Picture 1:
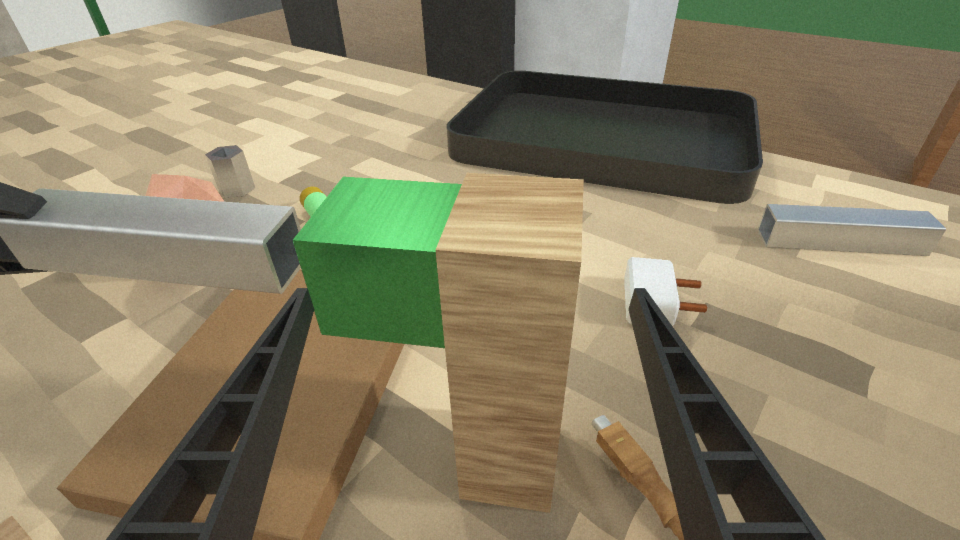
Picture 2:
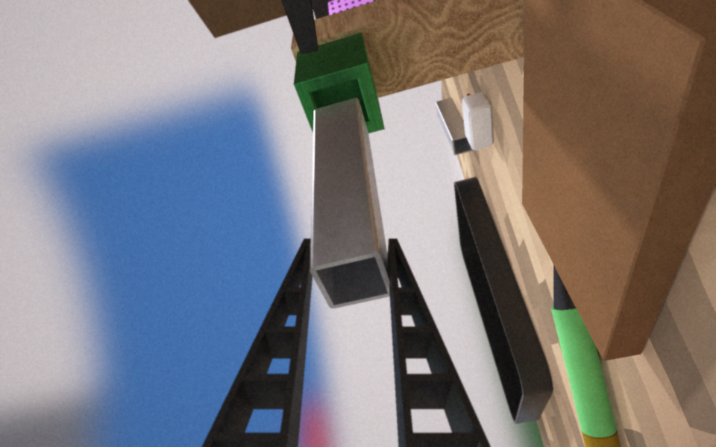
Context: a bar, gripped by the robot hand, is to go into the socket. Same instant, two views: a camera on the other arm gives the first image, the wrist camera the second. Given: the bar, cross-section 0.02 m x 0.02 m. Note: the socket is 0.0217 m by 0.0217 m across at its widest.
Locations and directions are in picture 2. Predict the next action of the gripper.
It's lined up and straight, so slide it straight in.
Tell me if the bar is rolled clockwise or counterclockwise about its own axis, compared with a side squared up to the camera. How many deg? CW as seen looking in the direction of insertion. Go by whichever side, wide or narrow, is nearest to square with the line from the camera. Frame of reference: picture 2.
counterclockwise, 13°
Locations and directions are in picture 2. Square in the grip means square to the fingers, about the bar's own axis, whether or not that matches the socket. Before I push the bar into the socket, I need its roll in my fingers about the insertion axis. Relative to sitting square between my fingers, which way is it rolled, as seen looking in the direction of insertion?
Counterclockwise
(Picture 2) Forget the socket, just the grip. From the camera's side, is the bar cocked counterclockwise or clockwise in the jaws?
counterclockwise
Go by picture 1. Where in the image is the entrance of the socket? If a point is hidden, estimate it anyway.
(331, 254)
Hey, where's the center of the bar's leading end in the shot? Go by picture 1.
(287, 250)
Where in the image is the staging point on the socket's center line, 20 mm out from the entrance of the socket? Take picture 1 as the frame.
(269, 248)
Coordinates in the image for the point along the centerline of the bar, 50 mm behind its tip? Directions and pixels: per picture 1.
(141, 237)
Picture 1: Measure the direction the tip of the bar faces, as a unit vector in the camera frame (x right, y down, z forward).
[0.99, 0.09, -0.15]
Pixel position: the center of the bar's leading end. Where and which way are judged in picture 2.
(342, 123)
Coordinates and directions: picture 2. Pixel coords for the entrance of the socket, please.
(341, 108)
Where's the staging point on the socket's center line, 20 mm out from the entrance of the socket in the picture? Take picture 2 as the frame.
(342, 130)
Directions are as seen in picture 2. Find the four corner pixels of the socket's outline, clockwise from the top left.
(311, 93), (357, 80), (369, 122), (326, 133)
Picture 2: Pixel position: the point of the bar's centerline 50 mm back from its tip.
(347, 194)
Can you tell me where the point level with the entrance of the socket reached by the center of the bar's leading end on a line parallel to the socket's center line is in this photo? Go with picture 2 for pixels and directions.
(341, 108)
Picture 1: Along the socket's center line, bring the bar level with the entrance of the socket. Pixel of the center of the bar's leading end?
(331, 253)
